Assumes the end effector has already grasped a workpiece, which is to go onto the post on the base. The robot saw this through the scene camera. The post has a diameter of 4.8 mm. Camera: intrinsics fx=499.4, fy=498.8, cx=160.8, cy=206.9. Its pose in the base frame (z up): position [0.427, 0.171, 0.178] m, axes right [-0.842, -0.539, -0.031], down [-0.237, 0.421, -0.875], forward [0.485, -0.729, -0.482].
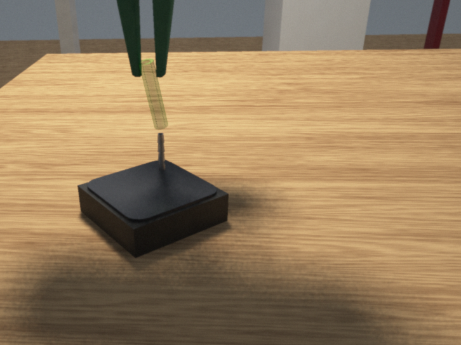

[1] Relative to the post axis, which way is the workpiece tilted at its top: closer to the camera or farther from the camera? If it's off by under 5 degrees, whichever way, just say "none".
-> closer
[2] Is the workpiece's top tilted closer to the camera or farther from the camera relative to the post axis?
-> closer
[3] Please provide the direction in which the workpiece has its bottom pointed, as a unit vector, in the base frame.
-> [-0.07, -0.22, -0.97]
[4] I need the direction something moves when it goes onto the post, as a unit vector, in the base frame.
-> [0.00, 0.00, -1.00]
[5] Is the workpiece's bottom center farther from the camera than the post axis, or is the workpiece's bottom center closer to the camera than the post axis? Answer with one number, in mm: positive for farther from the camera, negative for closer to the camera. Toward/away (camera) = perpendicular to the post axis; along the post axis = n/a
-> 2.3
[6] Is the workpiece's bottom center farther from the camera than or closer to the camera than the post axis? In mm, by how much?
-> farther, 2.3 mm
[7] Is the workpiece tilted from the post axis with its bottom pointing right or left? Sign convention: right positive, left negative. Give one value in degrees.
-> 10
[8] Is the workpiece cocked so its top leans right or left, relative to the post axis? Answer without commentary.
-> left
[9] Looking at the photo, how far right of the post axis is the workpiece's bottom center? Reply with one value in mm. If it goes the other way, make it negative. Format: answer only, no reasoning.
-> 0.7
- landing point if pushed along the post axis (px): (161,132)
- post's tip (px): (160,133)
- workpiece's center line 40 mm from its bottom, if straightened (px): (159,63)
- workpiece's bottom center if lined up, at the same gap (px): (160,127)
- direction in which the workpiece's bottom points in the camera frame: [0.21, 0.77, 0.60]
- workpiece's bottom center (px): (161,126)
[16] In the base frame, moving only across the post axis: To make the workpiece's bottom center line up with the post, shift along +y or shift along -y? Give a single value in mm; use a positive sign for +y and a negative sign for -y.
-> 2.3
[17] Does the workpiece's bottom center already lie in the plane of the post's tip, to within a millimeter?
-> no
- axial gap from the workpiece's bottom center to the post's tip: 4.2 mm
